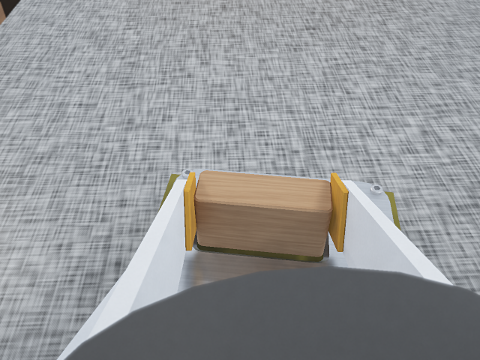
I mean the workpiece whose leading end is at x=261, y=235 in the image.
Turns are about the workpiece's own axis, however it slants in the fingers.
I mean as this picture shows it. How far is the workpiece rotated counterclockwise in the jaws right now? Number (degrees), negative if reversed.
-7
